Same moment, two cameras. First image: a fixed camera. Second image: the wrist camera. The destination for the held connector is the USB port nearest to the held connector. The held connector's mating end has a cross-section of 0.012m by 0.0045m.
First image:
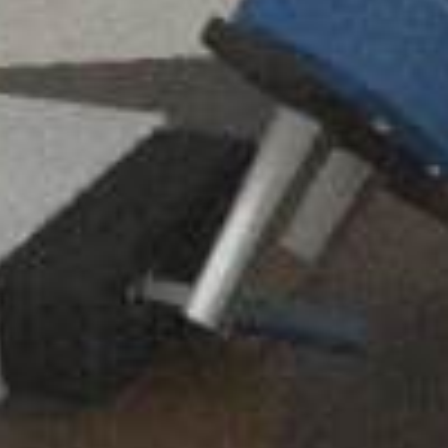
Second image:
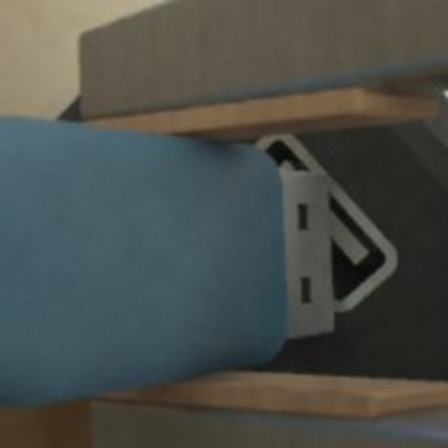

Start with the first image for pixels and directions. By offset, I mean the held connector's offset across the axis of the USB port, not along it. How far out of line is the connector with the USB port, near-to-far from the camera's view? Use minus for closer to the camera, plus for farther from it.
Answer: +3 mm
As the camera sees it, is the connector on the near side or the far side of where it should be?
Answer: the far side
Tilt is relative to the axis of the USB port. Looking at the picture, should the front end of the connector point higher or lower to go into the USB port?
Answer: lower
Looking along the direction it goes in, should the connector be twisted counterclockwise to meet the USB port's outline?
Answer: Yes.
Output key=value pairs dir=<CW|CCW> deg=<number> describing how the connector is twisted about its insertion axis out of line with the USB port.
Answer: dir=CW deg=40
